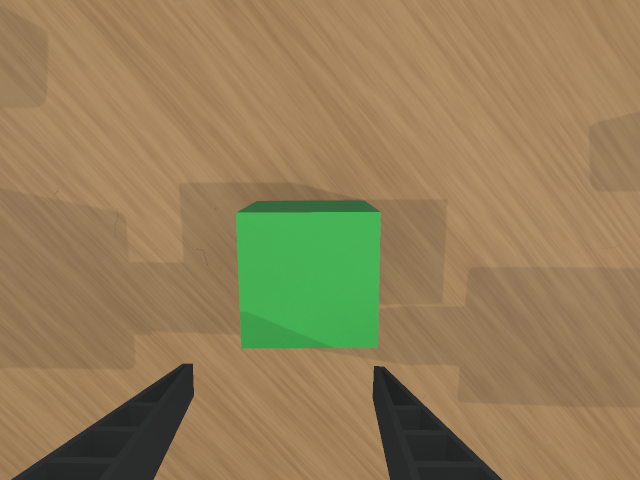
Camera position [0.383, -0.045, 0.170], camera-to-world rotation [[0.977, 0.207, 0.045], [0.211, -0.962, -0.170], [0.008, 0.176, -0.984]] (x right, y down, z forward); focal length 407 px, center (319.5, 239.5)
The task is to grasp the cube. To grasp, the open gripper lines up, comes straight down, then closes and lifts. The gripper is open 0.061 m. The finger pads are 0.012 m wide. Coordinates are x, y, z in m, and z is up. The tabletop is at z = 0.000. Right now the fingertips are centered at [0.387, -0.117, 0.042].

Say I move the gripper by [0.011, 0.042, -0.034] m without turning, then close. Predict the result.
A finger hits the cube on the way in.

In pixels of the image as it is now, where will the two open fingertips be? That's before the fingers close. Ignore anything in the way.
[262, 247] and [412, 249]
